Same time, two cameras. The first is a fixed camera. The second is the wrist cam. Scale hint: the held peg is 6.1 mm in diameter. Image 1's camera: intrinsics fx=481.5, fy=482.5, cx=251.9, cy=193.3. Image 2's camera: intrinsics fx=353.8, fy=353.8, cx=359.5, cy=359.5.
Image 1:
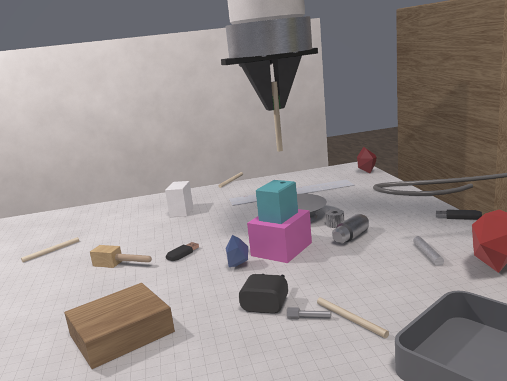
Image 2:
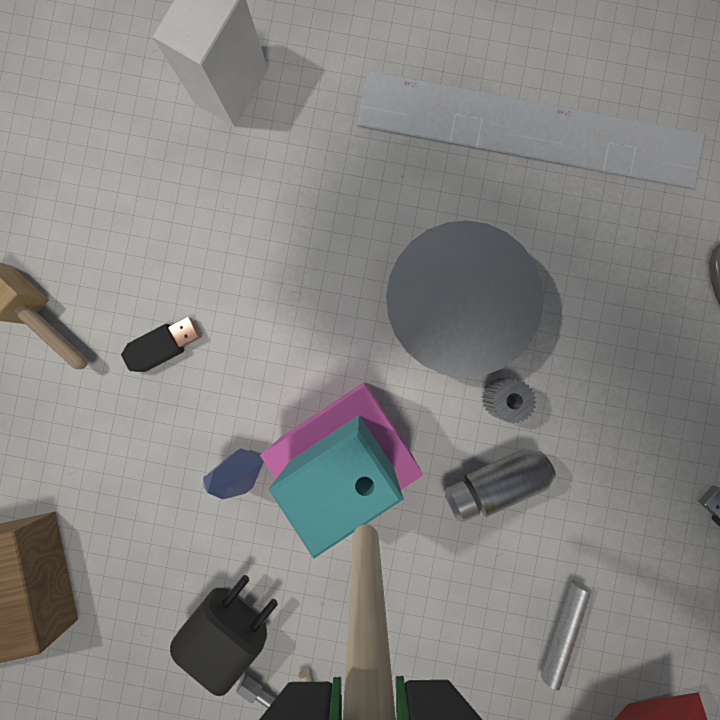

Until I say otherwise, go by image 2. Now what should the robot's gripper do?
It's lined up and straight, so push it straight in.
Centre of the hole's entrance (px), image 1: (282, 182)
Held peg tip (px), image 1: (279, 150)
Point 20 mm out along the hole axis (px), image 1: (281, 164)
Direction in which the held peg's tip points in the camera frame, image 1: [0.10, 0.95, 0.31]
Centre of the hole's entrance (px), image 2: (364, 486)
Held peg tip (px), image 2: (365, 537)
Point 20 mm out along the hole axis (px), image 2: (365, 511)
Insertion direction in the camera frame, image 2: [0.01, 0.01, 1.00]
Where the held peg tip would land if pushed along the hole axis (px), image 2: (364, 486)
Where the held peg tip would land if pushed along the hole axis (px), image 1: (282, 182)
